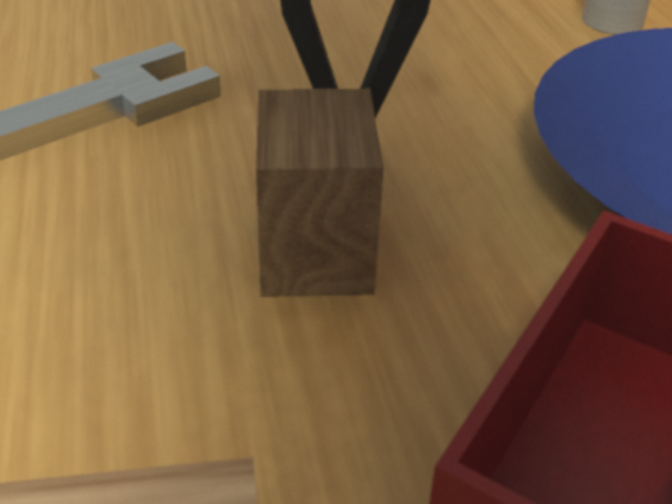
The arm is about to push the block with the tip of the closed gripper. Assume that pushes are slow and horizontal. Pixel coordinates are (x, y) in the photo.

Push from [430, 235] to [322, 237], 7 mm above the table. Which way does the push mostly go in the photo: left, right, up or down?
left

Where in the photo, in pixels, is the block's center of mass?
[315, 191]

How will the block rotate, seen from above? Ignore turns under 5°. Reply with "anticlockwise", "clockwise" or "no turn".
no turn
